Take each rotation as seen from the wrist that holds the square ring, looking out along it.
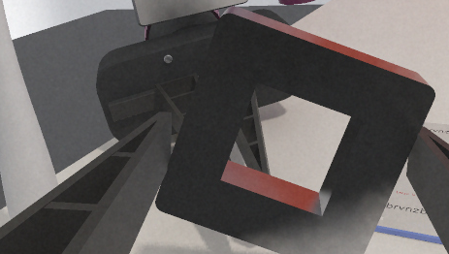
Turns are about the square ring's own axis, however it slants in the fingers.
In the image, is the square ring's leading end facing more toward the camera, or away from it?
Away
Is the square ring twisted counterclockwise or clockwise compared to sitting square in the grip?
Clockwise
